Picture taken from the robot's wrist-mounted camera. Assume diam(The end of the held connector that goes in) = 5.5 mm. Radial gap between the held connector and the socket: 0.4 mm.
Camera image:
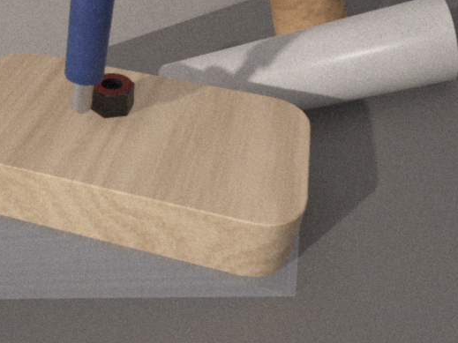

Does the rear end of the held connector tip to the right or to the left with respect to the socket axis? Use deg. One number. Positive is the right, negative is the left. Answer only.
7
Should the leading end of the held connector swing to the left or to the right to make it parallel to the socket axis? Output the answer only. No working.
right
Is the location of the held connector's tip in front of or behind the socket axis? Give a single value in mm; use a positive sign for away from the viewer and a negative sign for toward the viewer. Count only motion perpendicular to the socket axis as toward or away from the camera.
-13.3
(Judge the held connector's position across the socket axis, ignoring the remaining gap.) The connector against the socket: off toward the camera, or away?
toward the camera
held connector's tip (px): (80, 109)
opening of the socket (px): (112, 83)
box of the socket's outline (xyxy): [101, 78, 122, 89]
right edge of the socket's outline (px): (122, 83)
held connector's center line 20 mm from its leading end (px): (87, 43)
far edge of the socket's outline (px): (111, 78)
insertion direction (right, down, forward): [-0.05, 0.79, 0.61]
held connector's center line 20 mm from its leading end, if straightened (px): (77, 41)
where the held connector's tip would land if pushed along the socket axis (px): (80, 110)
